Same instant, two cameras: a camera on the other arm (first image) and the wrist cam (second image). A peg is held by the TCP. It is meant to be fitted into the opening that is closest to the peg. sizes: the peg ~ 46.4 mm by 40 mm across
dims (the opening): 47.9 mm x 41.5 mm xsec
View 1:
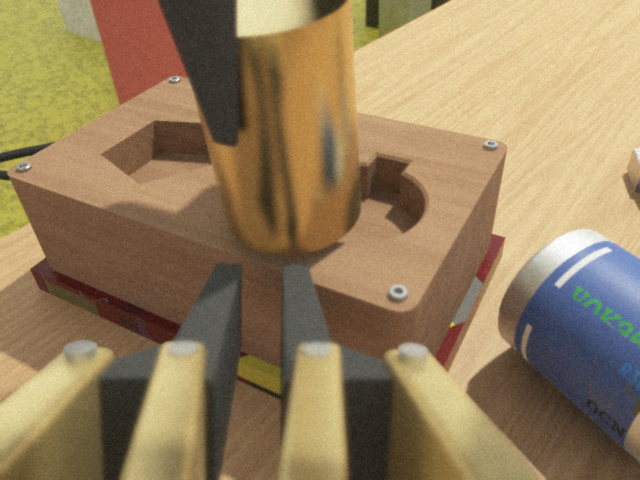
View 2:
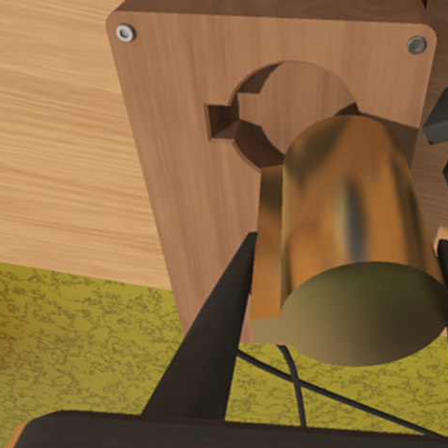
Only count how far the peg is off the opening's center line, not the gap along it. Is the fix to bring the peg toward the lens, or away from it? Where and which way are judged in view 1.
Away from the lens, 7.8 mm.

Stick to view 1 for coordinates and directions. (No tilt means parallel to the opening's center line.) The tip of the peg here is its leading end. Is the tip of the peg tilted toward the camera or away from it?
away

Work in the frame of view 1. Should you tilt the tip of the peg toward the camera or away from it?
toward

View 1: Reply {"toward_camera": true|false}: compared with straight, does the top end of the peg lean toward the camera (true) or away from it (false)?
{"toward_camera": true}

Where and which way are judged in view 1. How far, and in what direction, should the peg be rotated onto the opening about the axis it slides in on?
10 degrees clockwise

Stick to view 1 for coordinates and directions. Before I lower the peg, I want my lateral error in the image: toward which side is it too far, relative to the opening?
The left.

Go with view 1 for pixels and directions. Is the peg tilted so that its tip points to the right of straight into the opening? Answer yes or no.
yes
